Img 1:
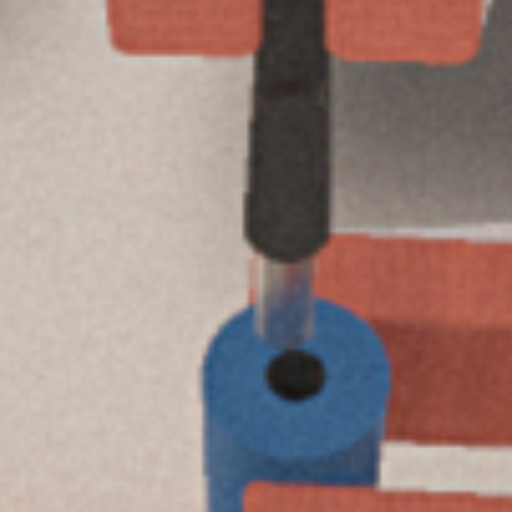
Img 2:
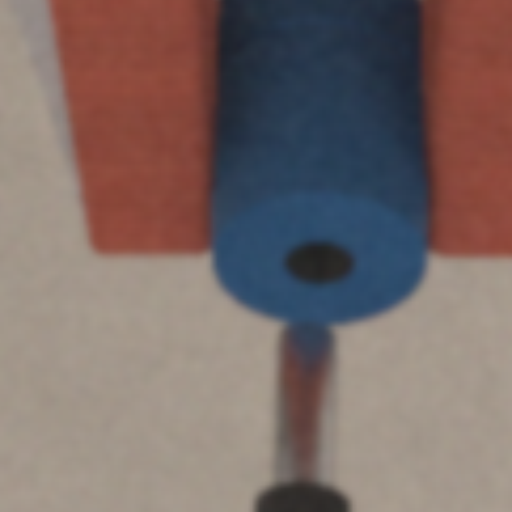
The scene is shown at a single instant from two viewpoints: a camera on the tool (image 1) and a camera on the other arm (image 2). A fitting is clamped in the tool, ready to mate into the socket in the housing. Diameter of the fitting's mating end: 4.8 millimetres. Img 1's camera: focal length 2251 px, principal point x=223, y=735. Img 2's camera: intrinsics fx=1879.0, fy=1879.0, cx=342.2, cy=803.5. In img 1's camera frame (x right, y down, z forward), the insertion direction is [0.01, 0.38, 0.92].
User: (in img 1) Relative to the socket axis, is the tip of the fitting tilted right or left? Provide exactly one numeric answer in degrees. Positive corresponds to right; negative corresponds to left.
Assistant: 0
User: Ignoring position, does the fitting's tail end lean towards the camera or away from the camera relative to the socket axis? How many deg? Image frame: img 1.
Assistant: Away, 1 degree
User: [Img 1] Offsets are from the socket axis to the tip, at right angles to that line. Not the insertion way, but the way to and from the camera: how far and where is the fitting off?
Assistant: 1 mm too far from the camera
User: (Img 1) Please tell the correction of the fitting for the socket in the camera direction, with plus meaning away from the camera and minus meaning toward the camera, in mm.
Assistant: -1 mm
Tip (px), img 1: x=284, y=327
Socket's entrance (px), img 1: x=295, y=375
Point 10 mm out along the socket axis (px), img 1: x=297, y=312
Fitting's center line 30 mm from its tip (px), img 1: x=291, y=96
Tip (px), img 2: x=307, y=339
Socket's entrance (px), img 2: x=319, y=263
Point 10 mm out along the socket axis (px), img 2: x=319, y=375
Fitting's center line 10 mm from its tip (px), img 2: x=304, y=453
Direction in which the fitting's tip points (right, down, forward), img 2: [0.02, -0.94, 0.35]
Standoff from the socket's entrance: 6 mm
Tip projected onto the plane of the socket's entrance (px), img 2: x=307, y=271
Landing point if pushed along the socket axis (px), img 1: x=283, y=365
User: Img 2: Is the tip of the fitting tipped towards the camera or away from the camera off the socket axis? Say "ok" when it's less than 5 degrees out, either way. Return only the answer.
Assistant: ok
